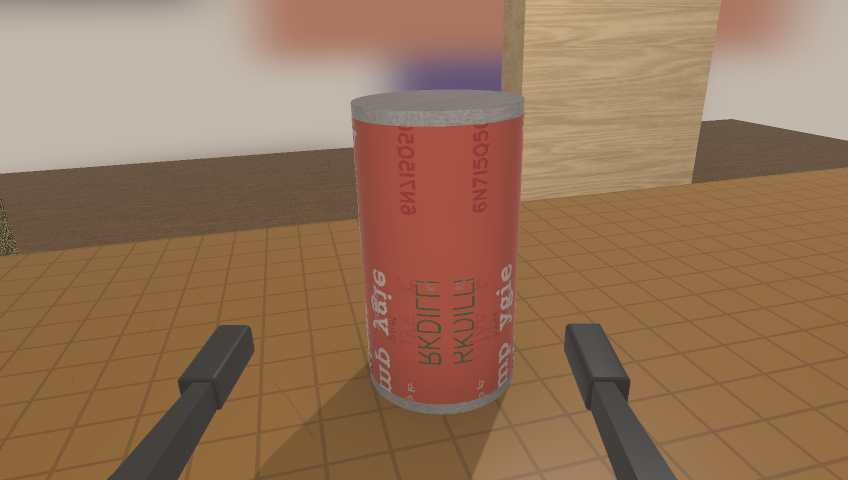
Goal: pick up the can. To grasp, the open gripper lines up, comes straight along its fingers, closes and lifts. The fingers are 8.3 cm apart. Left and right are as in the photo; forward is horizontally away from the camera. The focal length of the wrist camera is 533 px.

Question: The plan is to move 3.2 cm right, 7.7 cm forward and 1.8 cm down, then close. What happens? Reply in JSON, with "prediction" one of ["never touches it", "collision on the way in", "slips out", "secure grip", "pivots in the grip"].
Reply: {"prediction": "collision on the way in"}

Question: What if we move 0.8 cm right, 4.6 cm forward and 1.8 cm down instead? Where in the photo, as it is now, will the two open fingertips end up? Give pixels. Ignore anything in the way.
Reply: (320, 312) and (551, 310)

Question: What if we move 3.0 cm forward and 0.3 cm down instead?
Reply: (282, 296) and (540, 294)

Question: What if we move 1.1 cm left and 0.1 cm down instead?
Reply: (212, 342) and (521, 341)

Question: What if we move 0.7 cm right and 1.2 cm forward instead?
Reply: (289, 316) and (579, 315)
